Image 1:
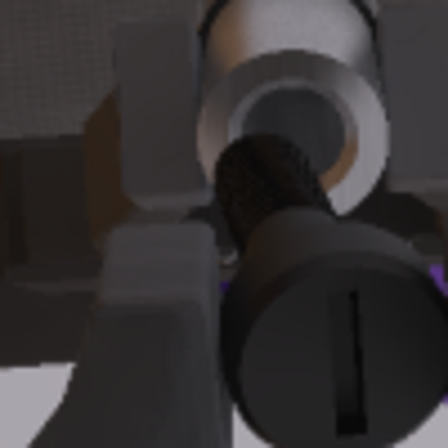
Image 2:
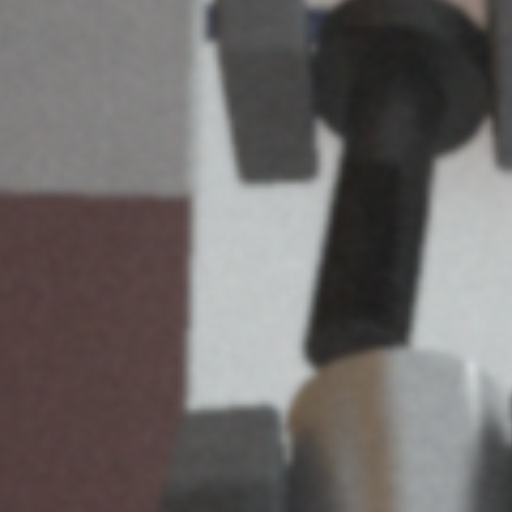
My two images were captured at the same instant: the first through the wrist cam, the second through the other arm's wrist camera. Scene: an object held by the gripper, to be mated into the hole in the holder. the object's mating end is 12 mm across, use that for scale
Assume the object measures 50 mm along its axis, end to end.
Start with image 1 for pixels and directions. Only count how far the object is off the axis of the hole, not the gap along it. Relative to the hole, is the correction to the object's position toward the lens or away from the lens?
Toward the lens

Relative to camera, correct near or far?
Near
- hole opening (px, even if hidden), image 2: (397, 416)
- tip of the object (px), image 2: (355, 358)
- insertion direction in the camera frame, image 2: [0.13, 0.81, -0.57]
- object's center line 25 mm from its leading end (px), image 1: (298, 258)
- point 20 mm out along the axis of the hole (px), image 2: (387, 276)
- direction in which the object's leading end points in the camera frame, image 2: [-0.04, 0.80, -0.59]
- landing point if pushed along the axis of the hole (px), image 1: (260, 152)

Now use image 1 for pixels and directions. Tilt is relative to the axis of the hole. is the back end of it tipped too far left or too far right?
right
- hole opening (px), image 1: (293, 140)

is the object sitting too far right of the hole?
no
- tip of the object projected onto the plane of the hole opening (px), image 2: (358, 412)
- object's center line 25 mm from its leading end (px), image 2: (382, 194)
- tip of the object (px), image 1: (260, 175)
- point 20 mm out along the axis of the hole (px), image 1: (295, 205)

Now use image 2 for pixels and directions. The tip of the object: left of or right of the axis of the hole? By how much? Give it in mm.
4 mm left
